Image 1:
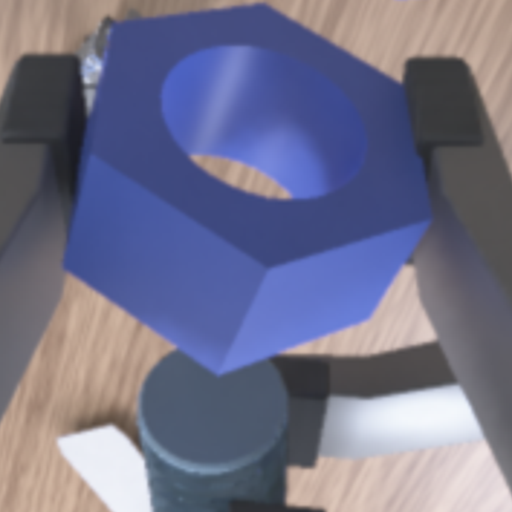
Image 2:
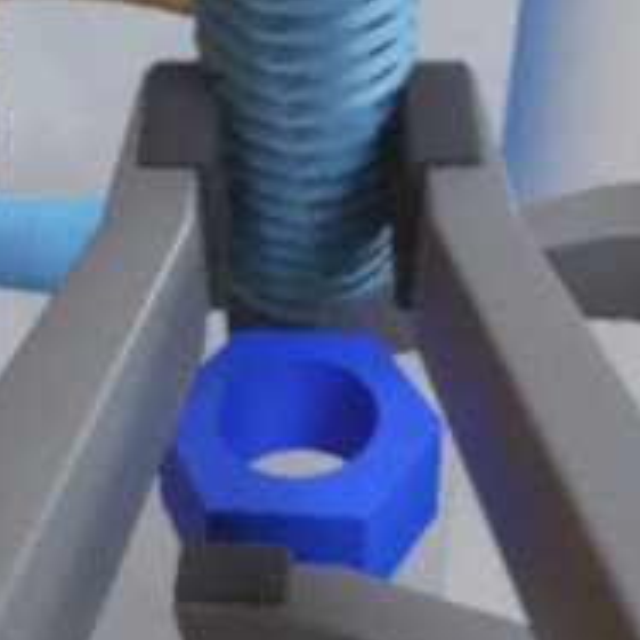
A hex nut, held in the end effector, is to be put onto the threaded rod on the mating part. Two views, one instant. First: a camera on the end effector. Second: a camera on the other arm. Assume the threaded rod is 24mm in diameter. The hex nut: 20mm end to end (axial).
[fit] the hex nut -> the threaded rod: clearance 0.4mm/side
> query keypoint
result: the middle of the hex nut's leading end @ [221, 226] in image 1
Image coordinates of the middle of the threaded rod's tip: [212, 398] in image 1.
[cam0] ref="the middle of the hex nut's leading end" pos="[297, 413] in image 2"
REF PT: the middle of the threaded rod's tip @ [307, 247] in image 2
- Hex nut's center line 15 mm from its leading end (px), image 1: [253, 148]
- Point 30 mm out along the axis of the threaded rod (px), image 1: [203, 274]
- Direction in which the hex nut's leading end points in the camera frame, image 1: [-0.28, 0.71, 0.65]
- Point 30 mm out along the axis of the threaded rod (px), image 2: [308, 371]
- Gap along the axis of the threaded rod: 38.0 mm
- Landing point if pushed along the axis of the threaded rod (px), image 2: [294, 263]
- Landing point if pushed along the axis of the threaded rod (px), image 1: [229, 389]
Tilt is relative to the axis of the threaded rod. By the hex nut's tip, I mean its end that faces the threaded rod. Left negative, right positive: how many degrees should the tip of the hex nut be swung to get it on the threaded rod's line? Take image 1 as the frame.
16.5°
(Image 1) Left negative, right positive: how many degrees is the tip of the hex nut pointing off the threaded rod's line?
-16.5°
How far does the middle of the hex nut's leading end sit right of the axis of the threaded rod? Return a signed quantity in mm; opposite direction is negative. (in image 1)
2.7
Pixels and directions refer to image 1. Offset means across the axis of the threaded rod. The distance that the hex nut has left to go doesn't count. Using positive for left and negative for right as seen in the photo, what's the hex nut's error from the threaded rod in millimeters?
-2.7 mm
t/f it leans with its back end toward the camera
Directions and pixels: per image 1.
true
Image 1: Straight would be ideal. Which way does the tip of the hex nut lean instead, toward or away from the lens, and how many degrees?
Away from the lens, 2.6°
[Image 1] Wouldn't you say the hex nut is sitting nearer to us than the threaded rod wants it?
No
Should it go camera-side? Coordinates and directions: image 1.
Yes.
